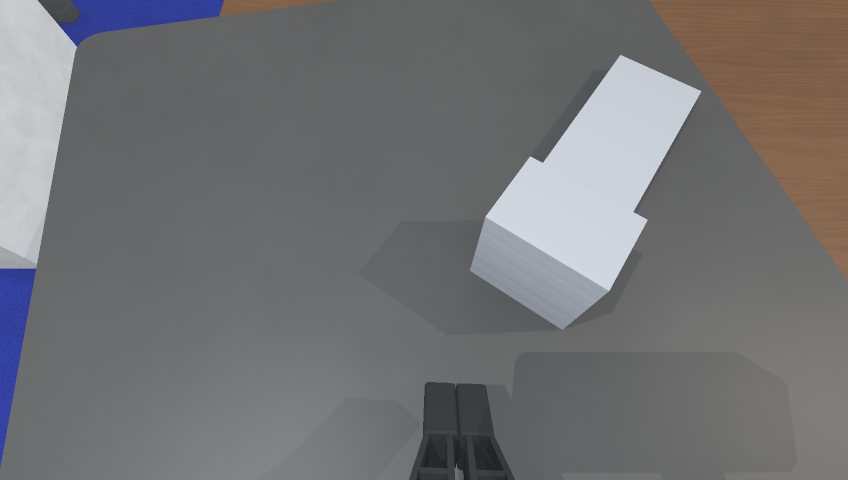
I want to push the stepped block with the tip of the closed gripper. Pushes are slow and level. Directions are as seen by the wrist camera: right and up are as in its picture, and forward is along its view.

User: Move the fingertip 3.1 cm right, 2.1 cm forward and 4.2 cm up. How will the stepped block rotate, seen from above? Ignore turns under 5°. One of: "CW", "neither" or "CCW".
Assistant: neither
